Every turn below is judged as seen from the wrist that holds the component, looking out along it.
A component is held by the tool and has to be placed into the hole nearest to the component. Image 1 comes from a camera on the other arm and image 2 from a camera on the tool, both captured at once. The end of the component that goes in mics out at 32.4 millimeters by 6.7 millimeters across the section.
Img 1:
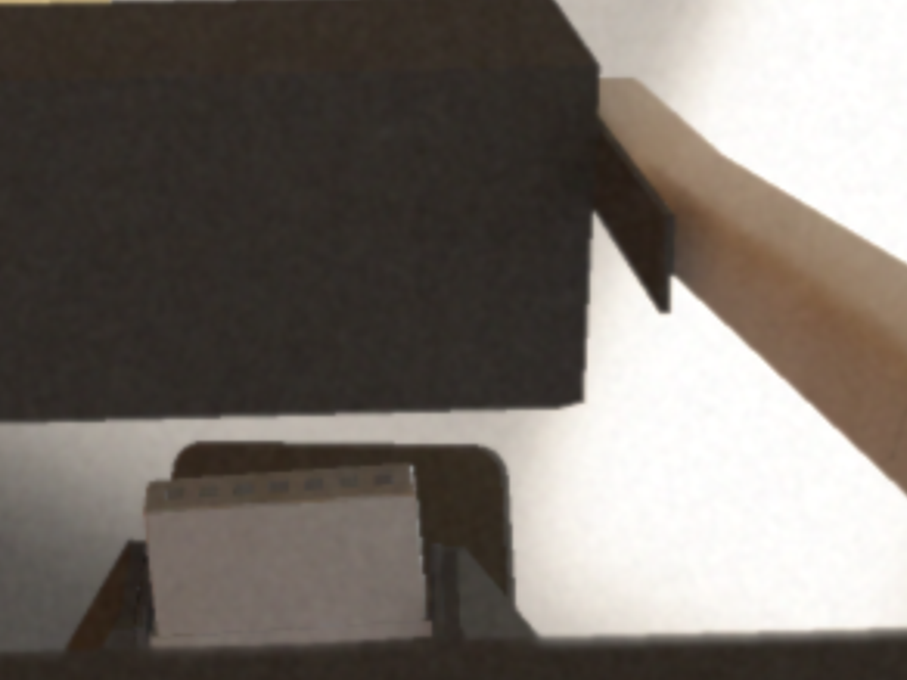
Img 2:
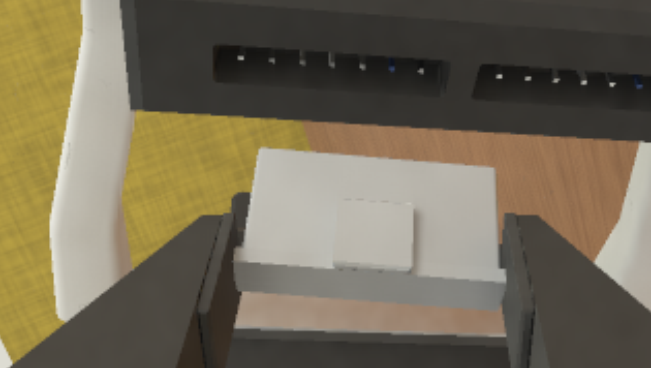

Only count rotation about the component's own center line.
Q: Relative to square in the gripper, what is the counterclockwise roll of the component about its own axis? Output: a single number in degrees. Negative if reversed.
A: -5
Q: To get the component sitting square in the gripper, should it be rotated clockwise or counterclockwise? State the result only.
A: Counterclockwise
